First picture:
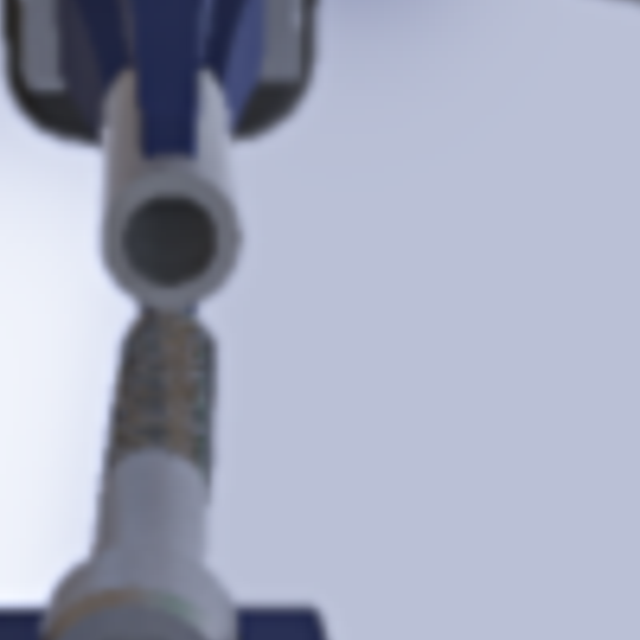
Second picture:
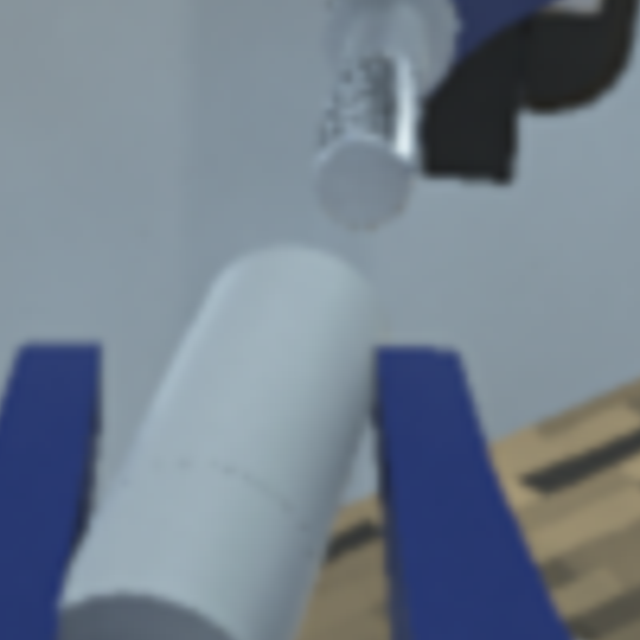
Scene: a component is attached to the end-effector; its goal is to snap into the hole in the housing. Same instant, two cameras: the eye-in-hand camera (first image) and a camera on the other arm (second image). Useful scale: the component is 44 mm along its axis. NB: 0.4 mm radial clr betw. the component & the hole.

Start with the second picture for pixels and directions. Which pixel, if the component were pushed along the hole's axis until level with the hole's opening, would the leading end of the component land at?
(297, 338)
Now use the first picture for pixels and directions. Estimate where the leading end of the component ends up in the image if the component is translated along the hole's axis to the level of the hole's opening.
(165, 240)
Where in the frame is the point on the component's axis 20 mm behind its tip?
(155, 479)
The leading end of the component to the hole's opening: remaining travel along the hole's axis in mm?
26.6 mm
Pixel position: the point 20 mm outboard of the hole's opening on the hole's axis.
(173, 321)
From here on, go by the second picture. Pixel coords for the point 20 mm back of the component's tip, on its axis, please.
(377, 102)
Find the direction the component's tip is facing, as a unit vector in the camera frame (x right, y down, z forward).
[-0.14, 0.43, -0.89]
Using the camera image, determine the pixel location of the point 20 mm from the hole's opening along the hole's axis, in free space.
(346, 212)
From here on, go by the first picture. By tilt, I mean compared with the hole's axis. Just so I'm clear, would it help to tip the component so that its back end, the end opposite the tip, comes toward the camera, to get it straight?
Yes
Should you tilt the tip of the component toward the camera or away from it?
away
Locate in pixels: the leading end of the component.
(169, 350)
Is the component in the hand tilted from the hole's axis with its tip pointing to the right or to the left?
Right
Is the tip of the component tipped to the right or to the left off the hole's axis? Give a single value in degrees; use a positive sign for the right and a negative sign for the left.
4
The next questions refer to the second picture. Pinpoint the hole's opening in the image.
(296, 333)
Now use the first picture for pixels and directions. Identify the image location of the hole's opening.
(169, 241)
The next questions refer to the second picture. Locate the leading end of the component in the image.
(361, 182)
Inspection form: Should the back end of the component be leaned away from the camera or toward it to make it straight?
The back end should be leaned 5° toward the camera.
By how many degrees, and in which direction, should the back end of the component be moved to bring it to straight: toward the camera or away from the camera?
5°, toward the camera
